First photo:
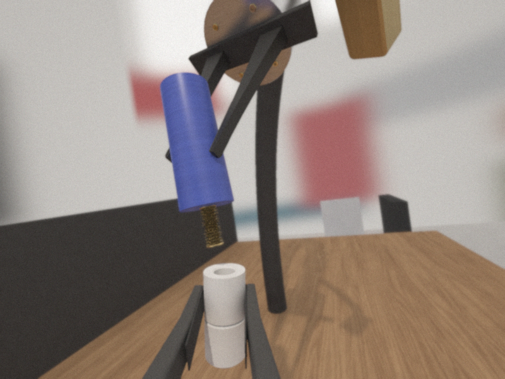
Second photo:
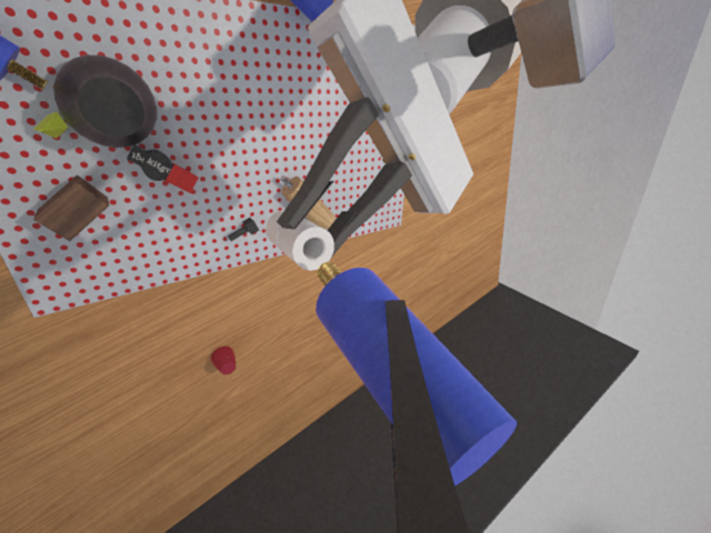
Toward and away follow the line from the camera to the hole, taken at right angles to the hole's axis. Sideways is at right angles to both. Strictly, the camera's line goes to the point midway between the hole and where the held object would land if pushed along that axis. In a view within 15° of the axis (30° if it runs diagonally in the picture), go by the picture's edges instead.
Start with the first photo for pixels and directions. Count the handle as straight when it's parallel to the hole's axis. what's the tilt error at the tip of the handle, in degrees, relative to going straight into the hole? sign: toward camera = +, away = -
+9.5°

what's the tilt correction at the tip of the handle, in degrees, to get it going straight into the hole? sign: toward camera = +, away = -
-9.5°

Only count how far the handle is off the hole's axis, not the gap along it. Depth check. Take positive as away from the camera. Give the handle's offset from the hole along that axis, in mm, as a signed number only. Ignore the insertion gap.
+5

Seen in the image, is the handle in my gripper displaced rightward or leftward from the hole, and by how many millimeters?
Leftward, 5 mm

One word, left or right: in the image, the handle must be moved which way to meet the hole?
right

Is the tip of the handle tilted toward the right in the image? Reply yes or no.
yes

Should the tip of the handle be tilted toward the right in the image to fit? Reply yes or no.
no

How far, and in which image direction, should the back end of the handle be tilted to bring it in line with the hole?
9.9° to the right
